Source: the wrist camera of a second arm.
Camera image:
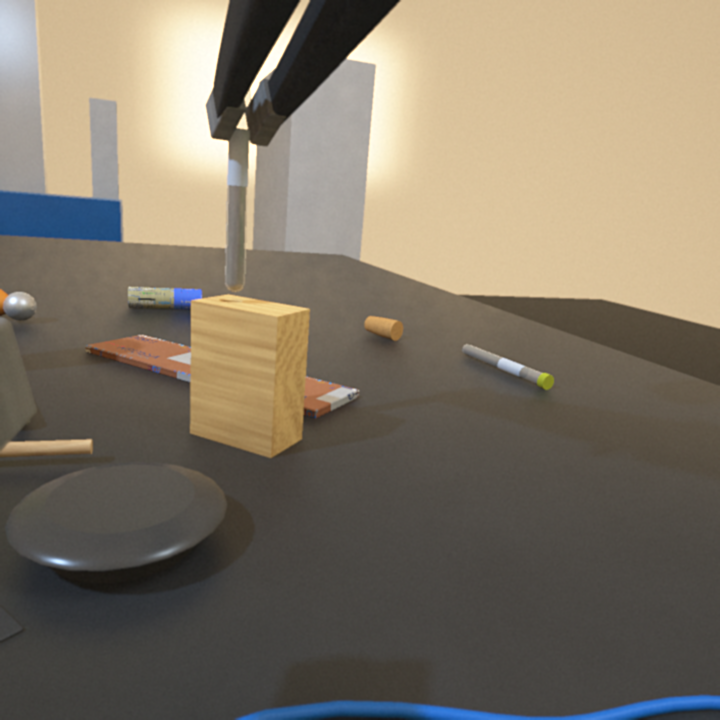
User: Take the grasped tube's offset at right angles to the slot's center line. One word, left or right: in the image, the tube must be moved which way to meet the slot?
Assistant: left

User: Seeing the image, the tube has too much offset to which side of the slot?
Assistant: The right

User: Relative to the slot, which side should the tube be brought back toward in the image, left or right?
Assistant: Left
